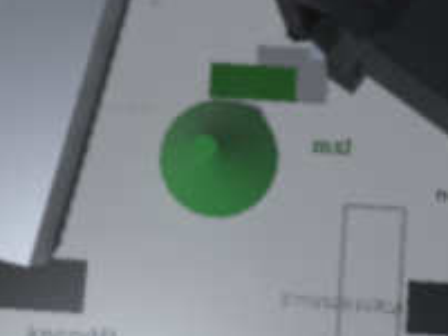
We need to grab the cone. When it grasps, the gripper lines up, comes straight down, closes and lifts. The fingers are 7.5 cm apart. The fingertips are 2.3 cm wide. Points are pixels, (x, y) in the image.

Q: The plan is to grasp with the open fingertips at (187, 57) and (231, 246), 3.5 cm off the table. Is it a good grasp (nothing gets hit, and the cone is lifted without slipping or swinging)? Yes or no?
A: Yes
